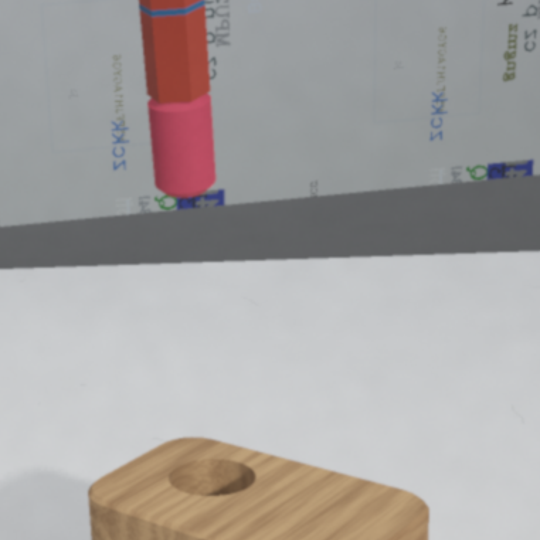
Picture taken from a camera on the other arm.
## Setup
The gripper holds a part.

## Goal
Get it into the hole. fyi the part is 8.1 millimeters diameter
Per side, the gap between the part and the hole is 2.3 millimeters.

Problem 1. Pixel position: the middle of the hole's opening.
(212, 476)
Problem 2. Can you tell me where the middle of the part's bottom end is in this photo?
(185, 188)
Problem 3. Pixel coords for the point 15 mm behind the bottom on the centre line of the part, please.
(177, 78)
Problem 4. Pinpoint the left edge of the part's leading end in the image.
(162, 190)
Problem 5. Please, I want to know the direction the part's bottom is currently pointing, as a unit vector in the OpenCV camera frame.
[0.12, 0.85, 0.52]
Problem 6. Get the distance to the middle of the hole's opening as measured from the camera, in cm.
17.9 cm
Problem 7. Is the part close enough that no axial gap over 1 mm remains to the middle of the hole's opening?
No
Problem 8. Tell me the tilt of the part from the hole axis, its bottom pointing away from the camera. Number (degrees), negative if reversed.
+12
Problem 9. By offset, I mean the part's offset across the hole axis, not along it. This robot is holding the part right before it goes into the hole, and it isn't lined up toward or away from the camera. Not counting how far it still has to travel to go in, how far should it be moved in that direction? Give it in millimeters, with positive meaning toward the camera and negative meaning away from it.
-3.4 mm
